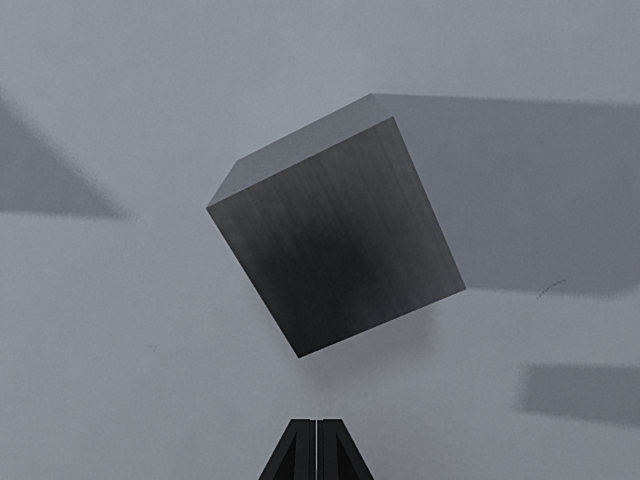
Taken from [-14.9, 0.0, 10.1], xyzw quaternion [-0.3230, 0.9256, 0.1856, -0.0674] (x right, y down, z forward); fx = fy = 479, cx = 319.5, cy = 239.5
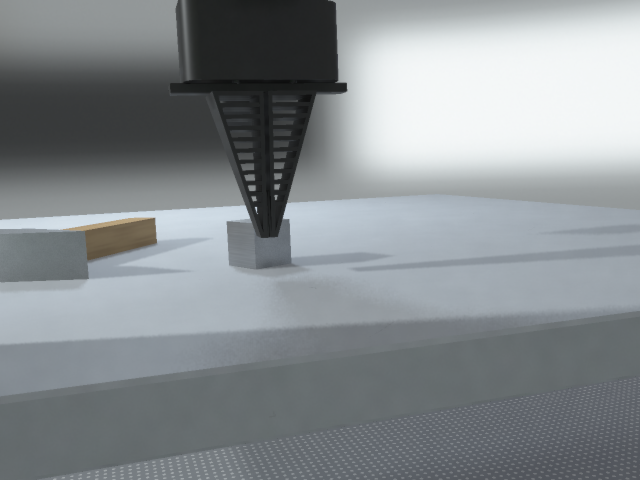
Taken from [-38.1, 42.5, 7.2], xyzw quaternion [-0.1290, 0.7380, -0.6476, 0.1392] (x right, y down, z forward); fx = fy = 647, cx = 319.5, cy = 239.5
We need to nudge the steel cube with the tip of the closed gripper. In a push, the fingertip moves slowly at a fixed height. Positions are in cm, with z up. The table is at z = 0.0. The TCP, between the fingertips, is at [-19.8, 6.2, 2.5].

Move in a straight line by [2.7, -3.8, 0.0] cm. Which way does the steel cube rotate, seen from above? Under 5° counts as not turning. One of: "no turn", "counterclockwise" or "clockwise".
clockwise

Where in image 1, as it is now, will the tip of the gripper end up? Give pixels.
[330, 240]
